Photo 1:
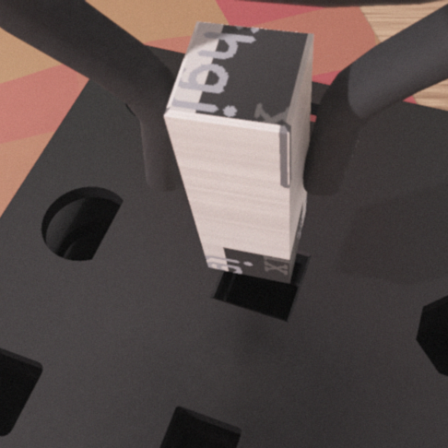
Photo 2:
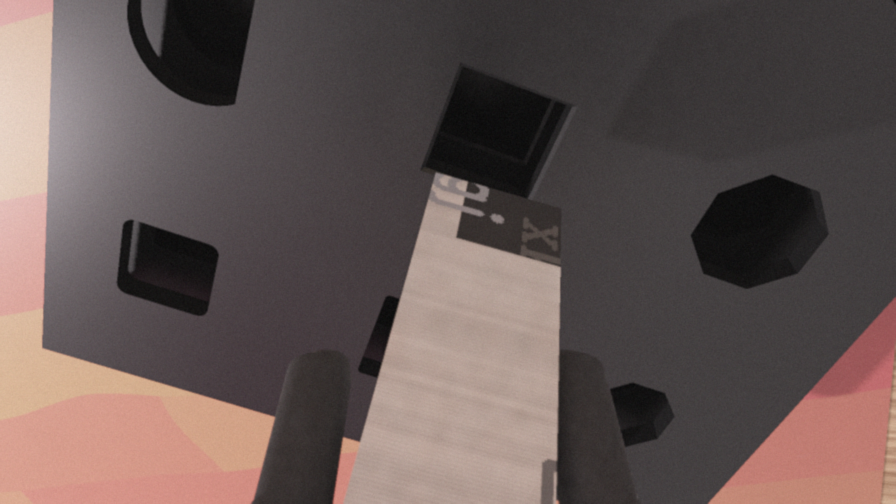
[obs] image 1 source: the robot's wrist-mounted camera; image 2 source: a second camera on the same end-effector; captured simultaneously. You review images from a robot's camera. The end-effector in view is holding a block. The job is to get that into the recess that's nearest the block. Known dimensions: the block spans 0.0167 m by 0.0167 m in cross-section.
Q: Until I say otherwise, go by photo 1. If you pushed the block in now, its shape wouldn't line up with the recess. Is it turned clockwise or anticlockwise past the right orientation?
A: It's turned anticlockwise past it.
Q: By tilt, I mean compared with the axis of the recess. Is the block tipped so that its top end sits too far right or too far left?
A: left
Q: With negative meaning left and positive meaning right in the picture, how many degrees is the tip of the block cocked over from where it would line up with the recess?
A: 3.6°
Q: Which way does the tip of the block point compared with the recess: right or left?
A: Right
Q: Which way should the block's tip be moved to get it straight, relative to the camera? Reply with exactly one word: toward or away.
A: toward
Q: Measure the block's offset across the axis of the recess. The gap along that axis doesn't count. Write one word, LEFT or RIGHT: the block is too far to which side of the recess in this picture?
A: LEFT
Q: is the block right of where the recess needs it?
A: no
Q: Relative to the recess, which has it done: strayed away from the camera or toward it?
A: toward
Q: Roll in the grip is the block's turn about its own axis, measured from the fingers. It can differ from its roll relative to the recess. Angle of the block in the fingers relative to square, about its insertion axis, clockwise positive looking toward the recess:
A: +13.7°
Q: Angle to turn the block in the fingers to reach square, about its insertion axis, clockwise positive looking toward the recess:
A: -13.7°
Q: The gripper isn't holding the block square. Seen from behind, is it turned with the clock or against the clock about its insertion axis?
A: It's turned with the clock.
